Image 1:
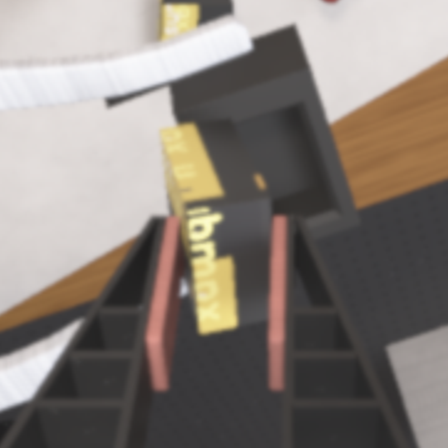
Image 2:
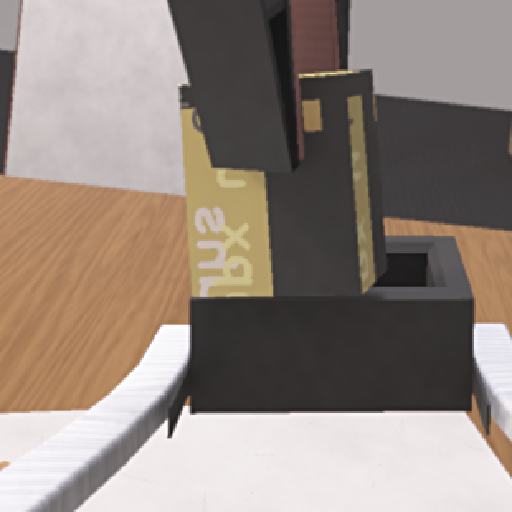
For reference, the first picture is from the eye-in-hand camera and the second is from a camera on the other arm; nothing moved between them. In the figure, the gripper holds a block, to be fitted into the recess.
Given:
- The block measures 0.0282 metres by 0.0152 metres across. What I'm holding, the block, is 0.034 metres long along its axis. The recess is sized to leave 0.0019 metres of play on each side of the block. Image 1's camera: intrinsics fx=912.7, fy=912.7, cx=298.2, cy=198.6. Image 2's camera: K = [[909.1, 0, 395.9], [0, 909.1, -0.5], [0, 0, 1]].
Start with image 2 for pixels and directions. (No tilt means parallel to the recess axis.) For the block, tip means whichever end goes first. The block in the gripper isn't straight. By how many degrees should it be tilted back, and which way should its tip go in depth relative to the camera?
8°, tip away from the camera

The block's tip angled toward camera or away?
toward

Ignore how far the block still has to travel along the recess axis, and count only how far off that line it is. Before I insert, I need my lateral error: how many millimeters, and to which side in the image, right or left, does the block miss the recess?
8.7 mm, left

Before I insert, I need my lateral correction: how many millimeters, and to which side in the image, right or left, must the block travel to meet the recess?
8.7 mm, right

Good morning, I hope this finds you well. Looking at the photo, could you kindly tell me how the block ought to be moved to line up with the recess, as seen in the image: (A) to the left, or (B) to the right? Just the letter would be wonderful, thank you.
B

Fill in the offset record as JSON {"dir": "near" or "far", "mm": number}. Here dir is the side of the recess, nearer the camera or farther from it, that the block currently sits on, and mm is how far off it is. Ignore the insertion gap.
{"dir": "near", "mm": 15.5}

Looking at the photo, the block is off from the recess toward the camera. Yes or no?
Yes

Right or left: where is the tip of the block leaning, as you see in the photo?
right

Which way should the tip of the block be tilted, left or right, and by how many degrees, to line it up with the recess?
Left, 5 degrees
